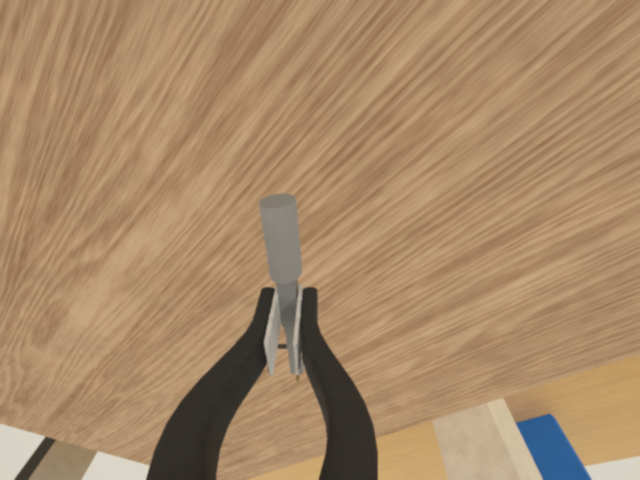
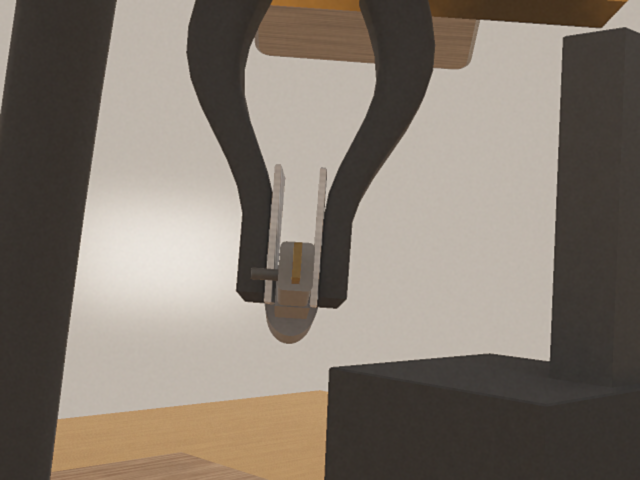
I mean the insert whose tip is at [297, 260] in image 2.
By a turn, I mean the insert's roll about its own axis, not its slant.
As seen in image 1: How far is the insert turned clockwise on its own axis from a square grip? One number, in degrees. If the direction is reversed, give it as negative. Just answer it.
+1
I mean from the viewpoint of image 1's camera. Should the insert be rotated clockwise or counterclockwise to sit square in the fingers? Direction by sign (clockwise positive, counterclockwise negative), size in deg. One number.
-1
